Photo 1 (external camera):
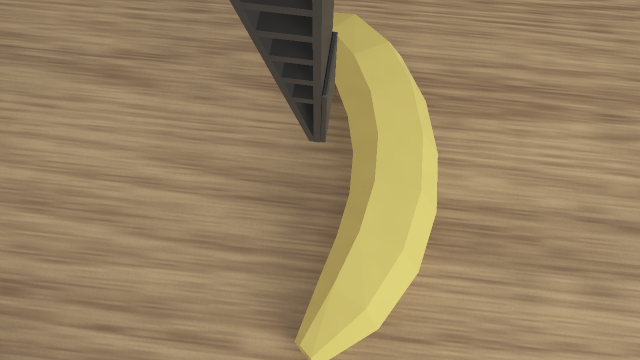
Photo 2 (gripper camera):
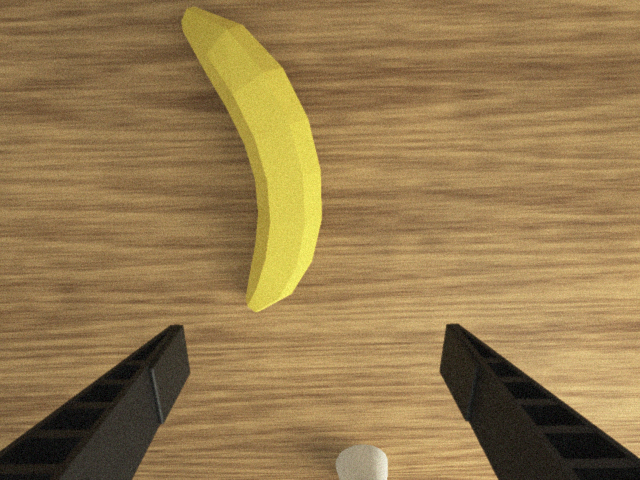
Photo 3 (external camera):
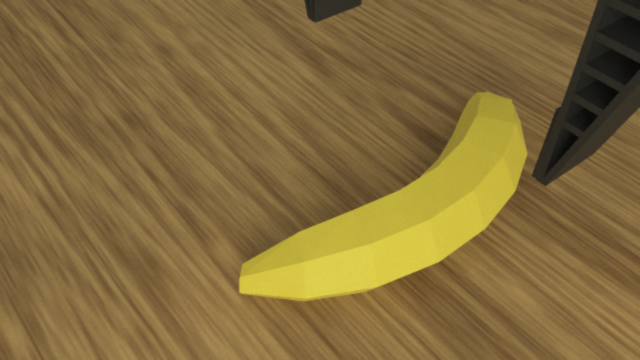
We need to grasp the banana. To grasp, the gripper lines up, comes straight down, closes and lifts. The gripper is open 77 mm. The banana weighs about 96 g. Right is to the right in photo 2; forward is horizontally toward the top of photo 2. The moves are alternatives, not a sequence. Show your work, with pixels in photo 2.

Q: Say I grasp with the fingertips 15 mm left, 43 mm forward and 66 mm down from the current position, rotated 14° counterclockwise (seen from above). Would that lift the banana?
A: Open fingertips: (202, 196) and (364, 155)
Their height above the table: 36 mm
Way in: clear.
Between the pads: nothing. They close 6 mm short of it.
Answer: No

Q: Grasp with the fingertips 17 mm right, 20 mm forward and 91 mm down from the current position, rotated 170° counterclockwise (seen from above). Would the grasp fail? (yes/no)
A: Open fingertips: (277, 201) and (413, 224)
Their height above the table: 12 mm
Way in: a finger hits the banana at (274, 191).
Answer: yes
